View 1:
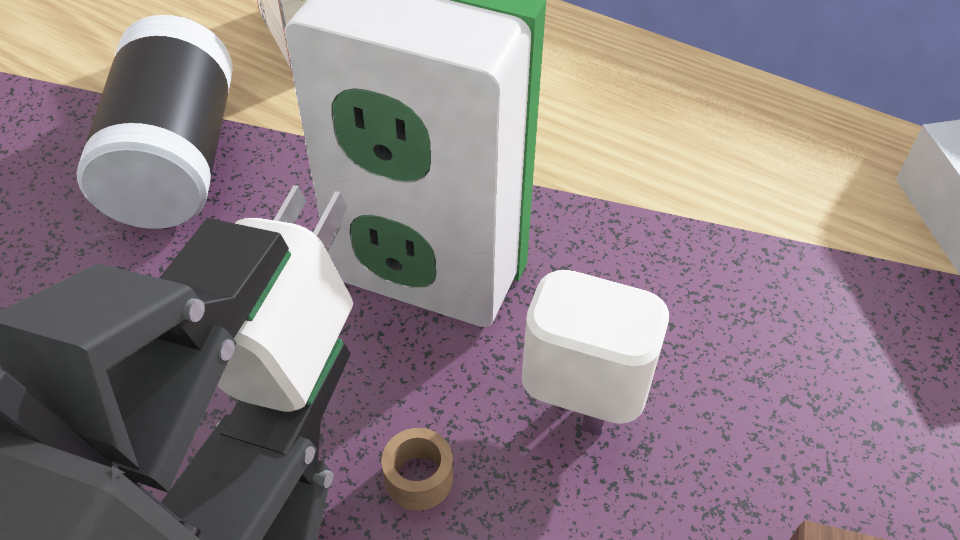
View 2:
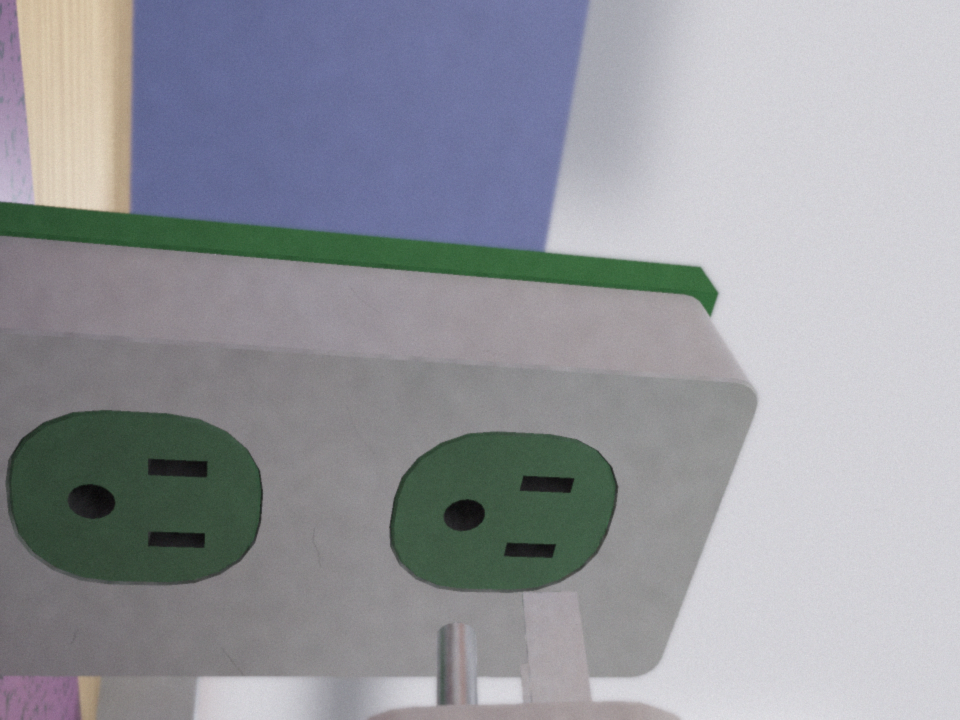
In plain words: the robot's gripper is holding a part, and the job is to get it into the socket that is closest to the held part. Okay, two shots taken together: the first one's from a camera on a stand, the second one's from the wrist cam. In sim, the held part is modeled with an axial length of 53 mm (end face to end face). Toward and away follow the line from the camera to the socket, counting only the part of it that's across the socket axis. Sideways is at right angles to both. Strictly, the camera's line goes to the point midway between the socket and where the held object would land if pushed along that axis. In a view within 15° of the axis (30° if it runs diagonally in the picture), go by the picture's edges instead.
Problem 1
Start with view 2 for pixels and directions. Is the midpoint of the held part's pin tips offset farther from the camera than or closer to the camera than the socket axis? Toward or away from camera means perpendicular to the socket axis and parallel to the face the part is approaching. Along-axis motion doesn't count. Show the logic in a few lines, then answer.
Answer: View 2: leading end at [504, 631], socket at [504, 516]
View 1: leading end at [327, 207], socket at [381, 137]
Let g be the gap along the axis, d the offset away from view 2's camera, and s the offset to the right in view 2
s ≈ -3.2 mm
In view 2 it looks 13.3 mm out along the axis: 0.68 g + 0.73 d + 0.01 s = 13.3
In view 1 it looks 23.9 mm out along the axis: 0.77 g - 0.47 d - 0.43 s = 23.9
Solving: g = 25.8 mm, d = -5.7 mm
Answer: closer

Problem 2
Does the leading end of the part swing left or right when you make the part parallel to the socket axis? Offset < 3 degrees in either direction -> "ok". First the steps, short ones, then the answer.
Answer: Leading end at [504, 631]
10 mm back along its center line: [509, 701]
If it were straight, that would be at [518, 699]
The difference has a component of 9.6 px left
At about 8.89 px/mm, that's 9.6 / 8.89 = 1.1 mm
Its back end leans asin(1.1 / 10) = 6° that way, so its leading end points right
Answer: left

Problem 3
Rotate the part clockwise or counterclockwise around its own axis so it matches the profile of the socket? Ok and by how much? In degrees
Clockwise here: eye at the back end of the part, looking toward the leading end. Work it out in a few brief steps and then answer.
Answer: Across its leading end, its midline runs from [436, 633] to [572, 629]
Matched to the socket, that would run from [437, 625] to [570, 637]
So it's rolled about 10° counterclockwise
Answer: 10 degrees clockwise
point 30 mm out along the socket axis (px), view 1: [332, 210]
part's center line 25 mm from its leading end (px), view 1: [287, 281]
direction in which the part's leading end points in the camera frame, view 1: [0.32, -0.79, 0.52]
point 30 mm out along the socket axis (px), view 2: [543, 683]
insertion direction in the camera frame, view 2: [-0.14, -0.54, 0.83]
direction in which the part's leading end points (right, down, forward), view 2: [-0.03, -0.57, 0.82]
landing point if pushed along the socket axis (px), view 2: [476, 492]
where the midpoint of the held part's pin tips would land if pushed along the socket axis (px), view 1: [368, 146]
